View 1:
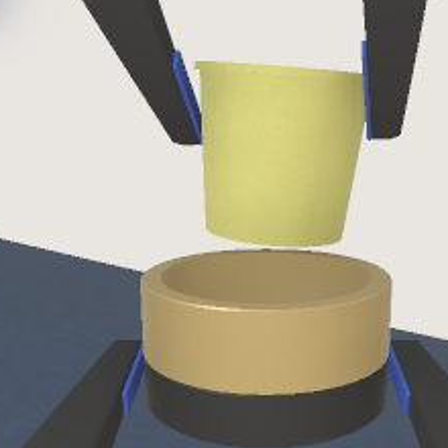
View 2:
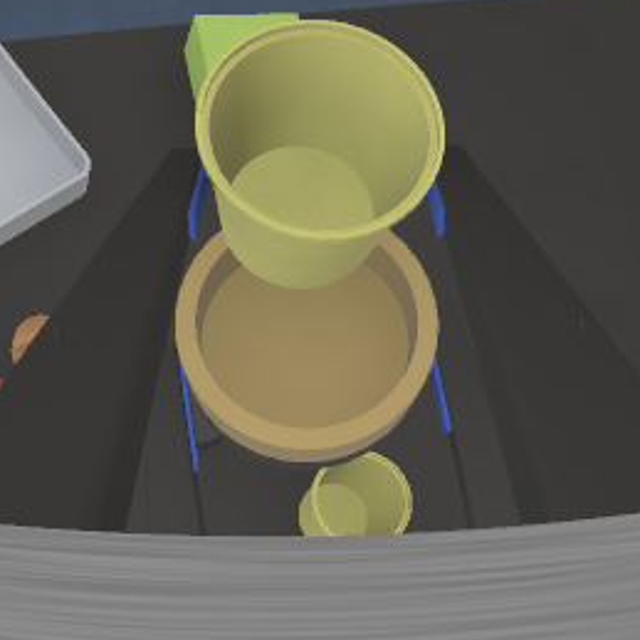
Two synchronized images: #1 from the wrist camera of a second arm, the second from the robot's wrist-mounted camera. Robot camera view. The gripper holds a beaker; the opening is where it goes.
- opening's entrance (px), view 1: [266, 274]
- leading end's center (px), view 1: [273, 231]
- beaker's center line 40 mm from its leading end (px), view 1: [285, 77]
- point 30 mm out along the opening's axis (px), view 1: [266, 145]
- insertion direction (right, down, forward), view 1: [0.00, 0.98, 0.22]
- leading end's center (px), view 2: [299, 214]
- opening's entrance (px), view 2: [307, 319]
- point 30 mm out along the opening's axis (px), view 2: [311, 273]
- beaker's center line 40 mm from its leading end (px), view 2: [320, 128]
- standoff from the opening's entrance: 6 mm
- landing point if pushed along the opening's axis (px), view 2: [299, 224]
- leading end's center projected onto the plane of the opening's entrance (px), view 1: [273, 253]

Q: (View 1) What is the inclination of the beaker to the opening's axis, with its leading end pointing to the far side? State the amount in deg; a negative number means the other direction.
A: 1

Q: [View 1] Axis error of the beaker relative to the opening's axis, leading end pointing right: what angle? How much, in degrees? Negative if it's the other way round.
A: -4

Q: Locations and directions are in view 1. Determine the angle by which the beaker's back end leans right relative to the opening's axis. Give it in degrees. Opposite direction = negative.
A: 4

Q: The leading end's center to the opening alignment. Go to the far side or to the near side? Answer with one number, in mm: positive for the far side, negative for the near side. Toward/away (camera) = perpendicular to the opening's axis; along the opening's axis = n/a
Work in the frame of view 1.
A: -23

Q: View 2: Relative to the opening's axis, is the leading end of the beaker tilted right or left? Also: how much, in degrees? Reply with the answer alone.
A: left, 4 degrees

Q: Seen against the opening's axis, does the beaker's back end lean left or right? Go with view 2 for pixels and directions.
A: right
